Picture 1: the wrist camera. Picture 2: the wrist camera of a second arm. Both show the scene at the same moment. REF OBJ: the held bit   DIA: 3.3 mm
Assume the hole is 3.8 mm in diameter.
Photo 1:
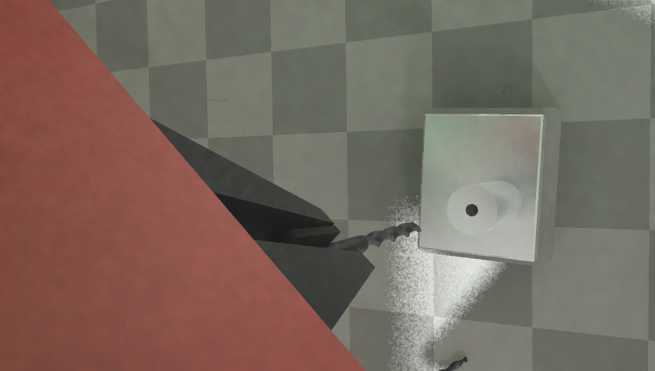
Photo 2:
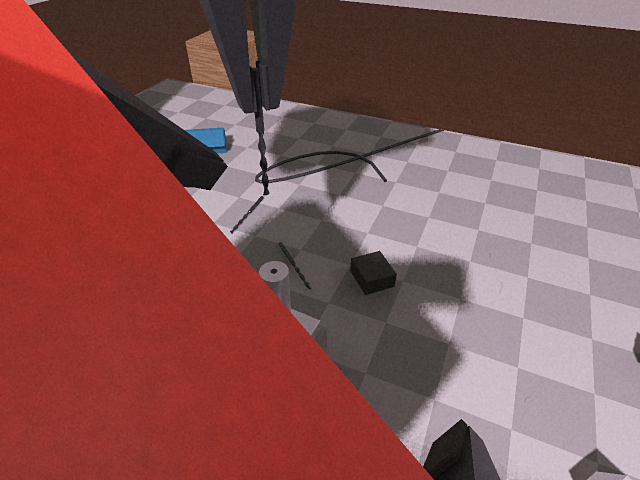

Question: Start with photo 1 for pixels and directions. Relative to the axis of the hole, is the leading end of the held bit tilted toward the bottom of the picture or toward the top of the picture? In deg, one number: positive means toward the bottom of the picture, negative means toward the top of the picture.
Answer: 0

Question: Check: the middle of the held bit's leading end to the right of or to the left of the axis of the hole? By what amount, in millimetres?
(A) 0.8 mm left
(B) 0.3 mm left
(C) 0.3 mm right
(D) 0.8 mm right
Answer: A
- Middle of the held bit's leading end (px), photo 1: (415, 227)
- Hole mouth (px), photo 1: (471, 210)
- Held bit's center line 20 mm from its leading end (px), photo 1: (382, 237)
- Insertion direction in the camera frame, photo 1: [0.47, -0.05, 0.88]
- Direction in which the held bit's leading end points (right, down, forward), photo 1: [0.47, -0.05, 0.88]
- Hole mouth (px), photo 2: (273, 271)
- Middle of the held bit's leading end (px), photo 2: (266, 194)
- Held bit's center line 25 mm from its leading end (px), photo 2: (261, 144)
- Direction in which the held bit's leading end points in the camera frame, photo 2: [0.00, 0.75, 0.66]
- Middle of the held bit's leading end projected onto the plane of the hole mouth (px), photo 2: (273, 272)
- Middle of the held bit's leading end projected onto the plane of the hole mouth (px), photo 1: (469, 210)
